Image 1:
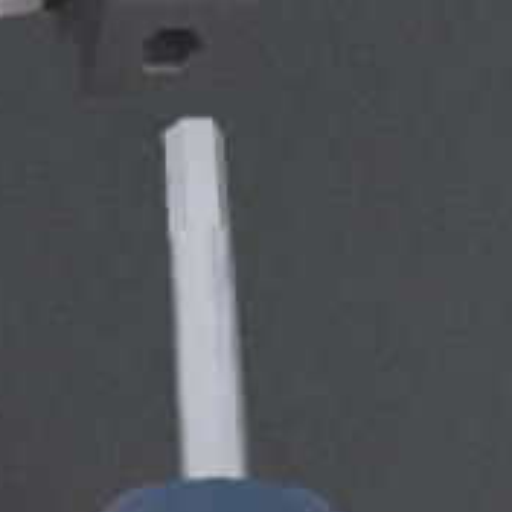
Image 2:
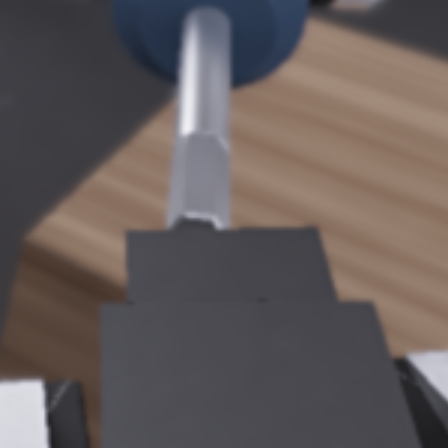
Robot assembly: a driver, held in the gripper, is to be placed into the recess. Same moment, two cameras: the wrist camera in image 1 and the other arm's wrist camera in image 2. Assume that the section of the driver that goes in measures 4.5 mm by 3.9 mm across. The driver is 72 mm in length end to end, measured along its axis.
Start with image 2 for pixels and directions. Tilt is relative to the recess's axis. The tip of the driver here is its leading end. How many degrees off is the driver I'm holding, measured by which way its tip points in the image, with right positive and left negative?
-7°

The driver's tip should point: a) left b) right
b

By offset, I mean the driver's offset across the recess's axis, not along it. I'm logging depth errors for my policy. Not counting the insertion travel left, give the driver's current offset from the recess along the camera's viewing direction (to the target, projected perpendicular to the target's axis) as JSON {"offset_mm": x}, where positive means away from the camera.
{"offset_mm": 1.1}

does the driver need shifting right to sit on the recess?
yes

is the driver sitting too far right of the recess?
no
